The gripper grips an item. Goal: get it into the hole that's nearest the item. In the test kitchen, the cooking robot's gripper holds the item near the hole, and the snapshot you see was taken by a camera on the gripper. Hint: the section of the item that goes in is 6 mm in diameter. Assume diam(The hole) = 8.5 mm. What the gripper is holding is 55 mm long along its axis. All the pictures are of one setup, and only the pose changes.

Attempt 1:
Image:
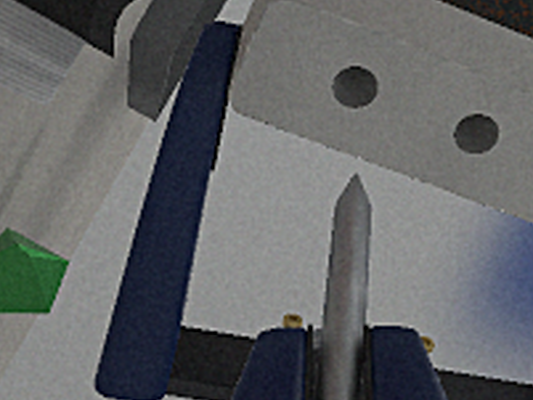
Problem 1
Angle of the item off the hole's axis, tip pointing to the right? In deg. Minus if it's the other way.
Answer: 4

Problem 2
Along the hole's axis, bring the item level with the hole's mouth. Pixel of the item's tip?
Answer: (353,124)

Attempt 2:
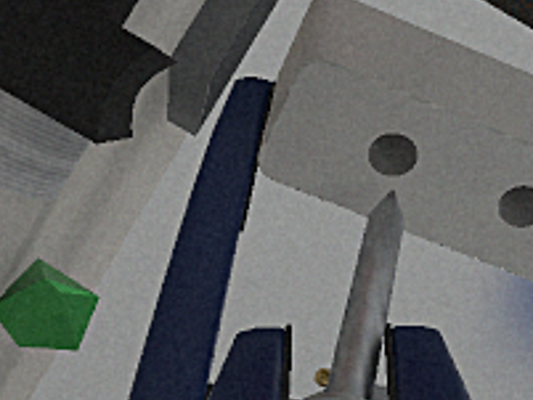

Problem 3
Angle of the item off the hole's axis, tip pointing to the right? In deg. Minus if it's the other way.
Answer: 7

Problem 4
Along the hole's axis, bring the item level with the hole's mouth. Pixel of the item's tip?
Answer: (392,180)

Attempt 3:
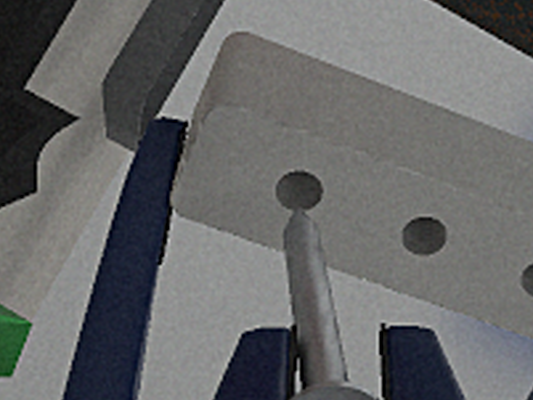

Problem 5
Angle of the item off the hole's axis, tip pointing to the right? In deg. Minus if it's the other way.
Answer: -6

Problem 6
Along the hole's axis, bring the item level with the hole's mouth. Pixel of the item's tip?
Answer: (298,181)
